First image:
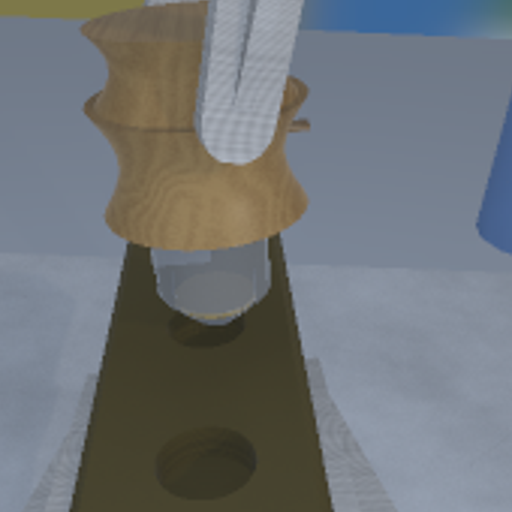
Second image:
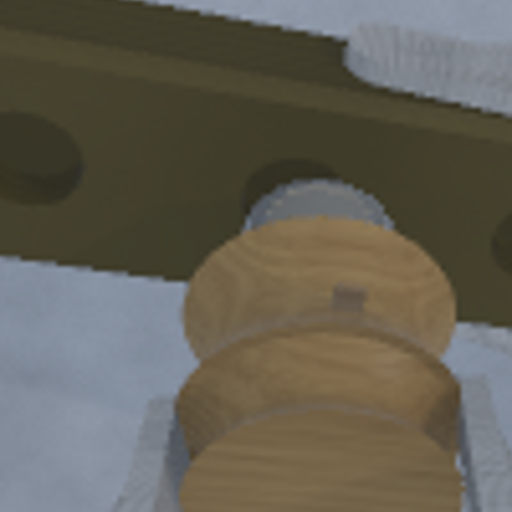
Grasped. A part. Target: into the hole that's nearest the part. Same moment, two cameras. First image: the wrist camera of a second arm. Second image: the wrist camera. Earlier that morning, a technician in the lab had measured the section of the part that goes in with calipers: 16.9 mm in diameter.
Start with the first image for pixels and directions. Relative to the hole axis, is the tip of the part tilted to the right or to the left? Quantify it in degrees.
0°
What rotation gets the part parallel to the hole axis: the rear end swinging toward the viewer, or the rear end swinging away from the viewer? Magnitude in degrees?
0°
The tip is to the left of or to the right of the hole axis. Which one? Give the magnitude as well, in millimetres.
2.5 mm right
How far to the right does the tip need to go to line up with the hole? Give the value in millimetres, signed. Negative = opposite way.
-2.5
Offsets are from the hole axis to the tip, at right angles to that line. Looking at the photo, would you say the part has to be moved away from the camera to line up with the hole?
Yes
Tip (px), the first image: (217, 317)
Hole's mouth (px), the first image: (206, 324)
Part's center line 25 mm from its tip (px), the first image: (206, 206)
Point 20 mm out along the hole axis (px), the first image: (197, 242)
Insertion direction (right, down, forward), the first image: [0.06, 0.79, 0.61]
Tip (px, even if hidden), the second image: (317, 208)
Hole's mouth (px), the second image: (295, 203)
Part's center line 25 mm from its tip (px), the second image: (319, 320)
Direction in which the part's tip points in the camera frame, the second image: [-0.03, -0.76, 0.65]
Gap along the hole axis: 3.8 mm
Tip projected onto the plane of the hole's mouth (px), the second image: (317, 193)
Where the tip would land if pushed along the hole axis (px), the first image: (218, 331)
